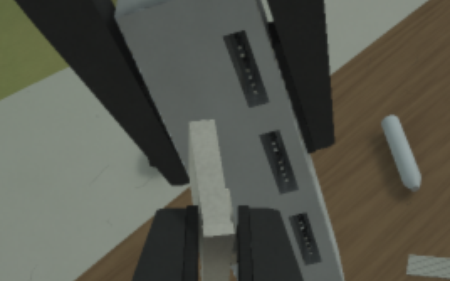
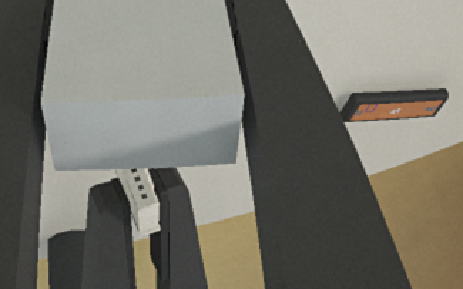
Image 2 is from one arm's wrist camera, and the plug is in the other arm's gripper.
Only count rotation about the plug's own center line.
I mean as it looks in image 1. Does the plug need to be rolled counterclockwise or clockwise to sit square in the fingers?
Counterclockwise
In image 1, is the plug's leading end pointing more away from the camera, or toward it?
Away
